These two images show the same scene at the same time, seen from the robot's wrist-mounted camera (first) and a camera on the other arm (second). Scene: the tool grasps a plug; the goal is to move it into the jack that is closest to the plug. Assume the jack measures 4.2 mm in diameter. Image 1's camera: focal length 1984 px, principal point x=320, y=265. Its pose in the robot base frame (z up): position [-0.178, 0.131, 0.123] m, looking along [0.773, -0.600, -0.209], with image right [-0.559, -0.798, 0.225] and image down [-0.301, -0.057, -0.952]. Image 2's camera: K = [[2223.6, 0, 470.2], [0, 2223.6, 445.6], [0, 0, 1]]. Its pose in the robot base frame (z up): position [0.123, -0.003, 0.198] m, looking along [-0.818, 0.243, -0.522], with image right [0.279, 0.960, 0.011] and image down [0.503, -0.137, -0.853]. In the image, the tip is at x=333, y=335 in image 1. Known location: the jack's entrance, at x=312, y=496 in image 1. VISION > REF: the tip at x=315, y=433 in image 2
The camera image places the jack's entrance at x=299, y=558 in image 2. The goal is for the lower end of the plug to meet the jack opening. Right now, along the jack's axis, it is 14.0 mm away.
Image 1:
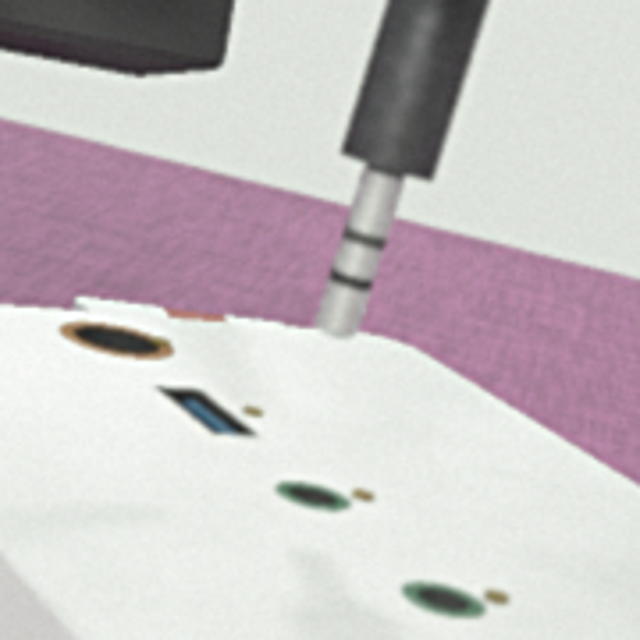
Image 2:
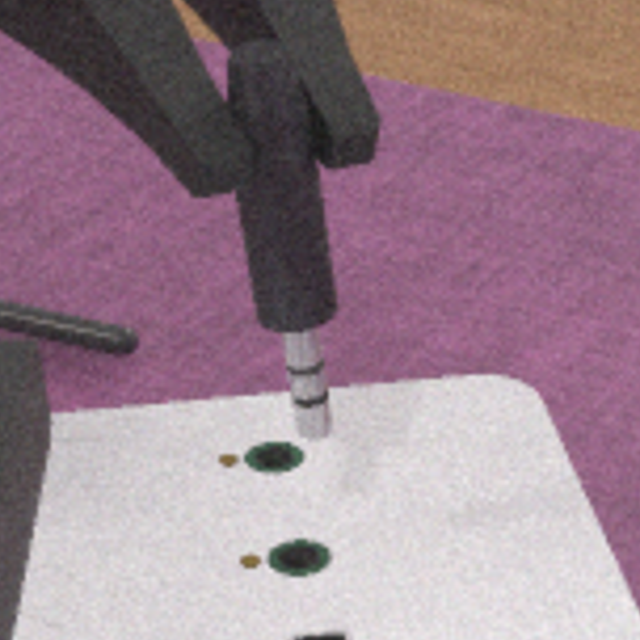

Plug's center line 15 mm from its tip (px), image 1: x=390, y=155
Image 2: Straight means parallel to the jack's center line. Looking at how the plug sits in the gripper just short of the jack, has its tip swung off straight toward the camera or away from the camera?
Its tip has swung 3.1° away from the camera.
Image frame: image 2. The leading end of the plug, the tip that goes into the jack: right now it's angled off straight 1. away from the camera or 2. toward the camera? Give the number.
1
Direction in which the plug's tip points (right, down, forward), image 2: [0.09, 0.82, 0.57]
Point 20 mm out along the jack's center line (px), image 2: x=293, y=385
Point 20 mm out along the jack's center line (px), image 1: x=369, y=263
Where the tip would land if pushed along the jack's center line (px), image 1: x=294, y=498
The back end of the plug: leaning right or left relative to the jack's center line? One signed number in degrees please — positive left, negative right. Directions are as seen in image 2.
5.8
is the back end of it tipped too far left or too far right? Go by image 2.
left
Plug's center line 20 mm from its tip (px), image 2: x=288, y=255
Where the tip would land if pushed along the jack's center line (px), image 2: x=319, y=552
